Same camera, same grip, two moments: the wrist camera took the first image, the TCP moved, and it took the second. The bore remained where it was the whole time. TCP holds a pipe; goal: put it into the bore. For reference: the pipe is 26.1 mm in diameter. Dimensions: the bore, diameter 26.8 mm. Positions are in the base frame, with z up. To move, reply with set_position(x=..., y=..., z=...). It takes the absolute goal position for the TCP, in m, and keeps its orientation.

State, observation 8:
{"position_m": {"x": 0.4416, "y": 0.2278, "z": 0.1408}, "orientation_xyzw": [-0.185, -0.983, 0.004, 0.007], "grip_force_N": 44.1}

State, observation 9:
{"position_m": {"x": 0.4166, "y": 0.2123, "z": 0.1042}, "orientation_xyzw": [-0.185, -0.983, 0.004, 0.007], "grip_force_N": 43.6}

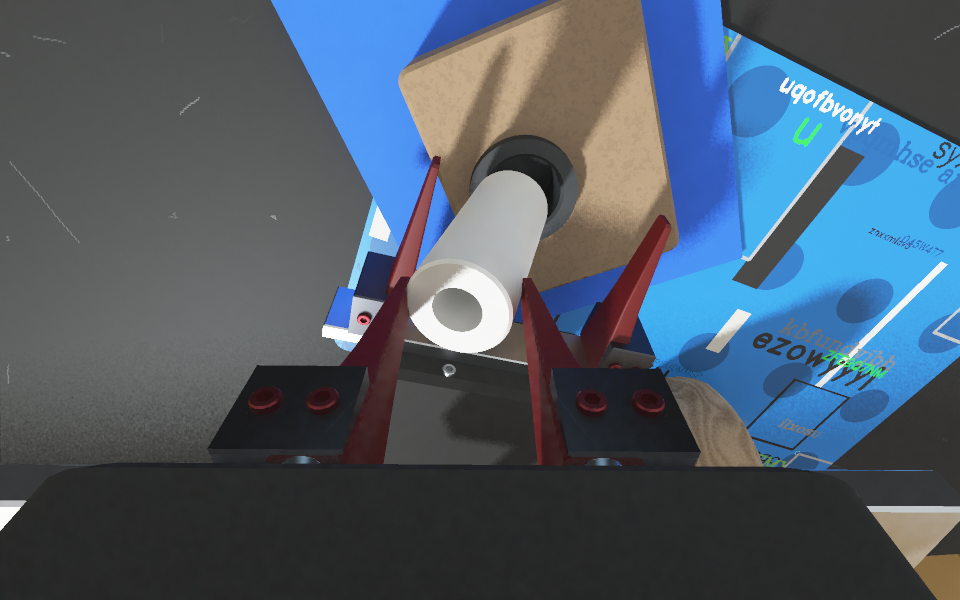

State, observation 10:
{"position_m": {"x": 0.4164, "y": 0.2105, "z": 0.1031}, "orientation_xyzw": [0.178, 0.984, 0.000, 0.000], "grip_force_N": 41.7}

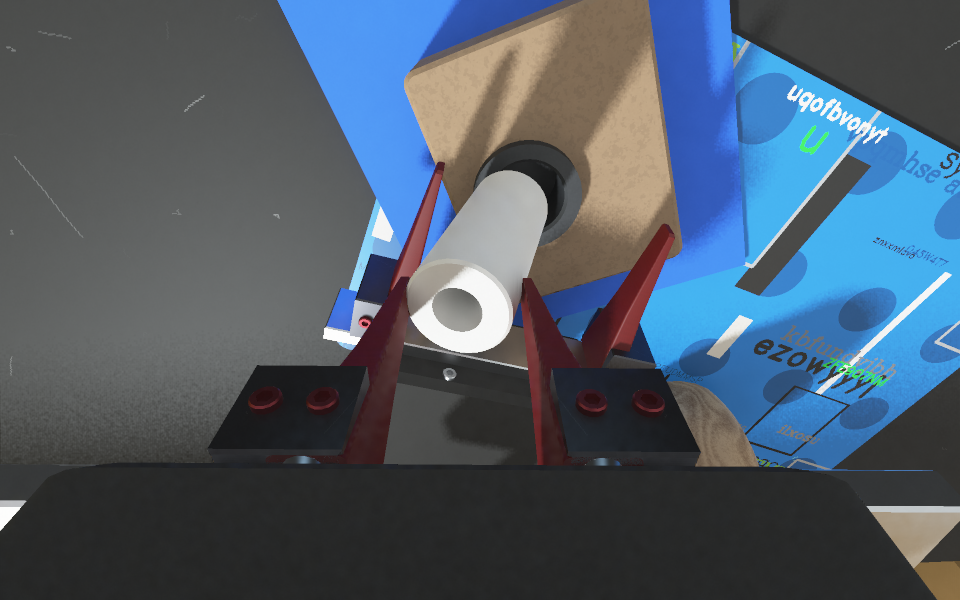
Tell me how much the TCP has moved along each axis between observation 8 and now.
{"x": -0.0252, "y": -0.0173, "z": -0.0377}
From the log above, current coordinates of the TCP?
{"x": 0.4164, "y": 0.2105, "z": 0.1031}
